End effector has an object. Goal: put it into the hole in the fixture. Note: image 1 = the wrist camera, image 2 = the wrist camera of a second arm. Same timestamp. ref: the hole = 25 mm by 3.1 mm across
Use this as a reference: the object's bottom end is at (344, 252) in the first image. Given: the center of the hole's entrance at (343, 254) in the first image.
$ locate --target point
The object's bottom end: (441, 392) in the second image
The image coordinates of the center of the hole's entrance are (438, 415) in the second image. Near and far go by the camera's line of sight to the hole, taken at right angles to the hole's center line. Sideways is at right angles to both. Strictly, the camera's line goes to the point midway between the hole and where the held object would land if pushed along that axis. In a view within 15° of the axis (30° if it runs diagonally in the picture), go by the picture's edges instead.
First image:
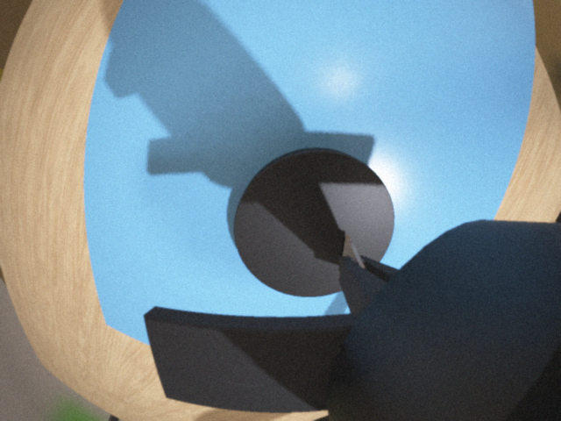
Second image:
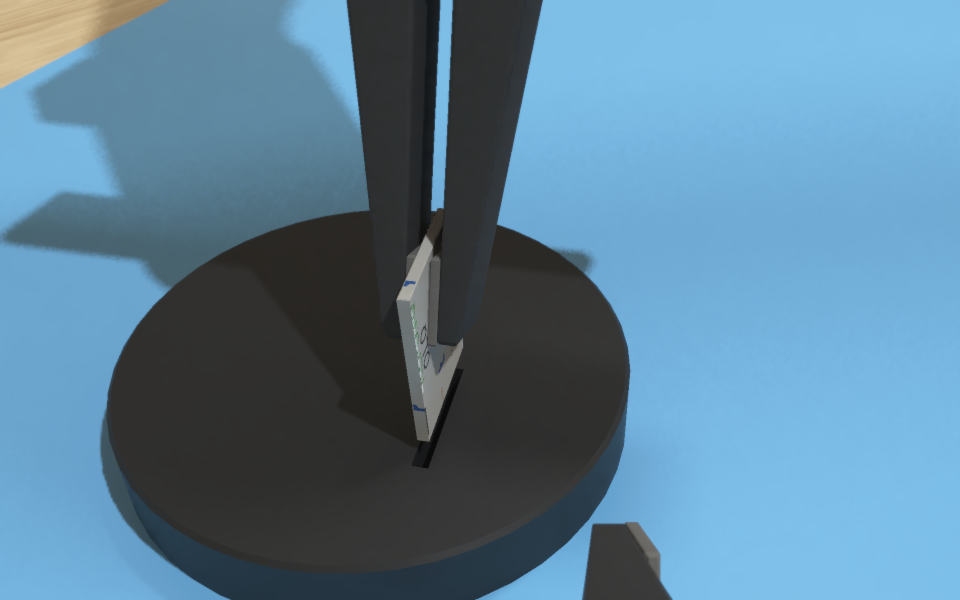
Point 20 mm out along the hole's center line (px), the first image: (351, 273)
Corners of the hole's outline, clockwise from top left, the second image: (448, 366), (463, 369), (428, 468), (411, 465)
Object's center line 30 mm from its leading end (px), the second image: (425, 260)
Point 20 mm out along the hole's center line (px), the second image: (432, 331)
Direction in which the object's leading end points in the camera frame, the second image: [0.06, 0.76, 0.65]
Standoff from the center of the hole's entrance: 3 mm
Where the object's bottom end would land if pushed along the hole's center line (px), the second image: (442, 402)
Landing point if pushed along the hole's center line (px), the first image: (343, 249)
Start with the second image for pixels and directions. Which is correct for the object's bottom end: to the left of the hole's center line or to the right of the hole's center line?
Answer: Right
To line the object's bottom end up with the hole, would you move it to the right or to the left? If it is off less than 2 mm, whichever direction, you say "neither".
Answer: neither
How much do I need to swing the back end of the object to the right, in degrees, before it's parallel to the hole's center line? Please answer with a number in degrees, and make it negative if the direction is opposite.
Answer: +2
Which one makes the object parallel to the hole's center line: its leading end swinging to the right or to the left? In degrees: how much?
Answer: Left, 2 deg
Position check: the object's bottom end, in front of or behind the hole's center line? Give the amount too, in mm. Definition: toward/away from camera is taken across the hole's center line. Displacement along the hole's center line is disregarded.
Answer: Behind, 3 mm
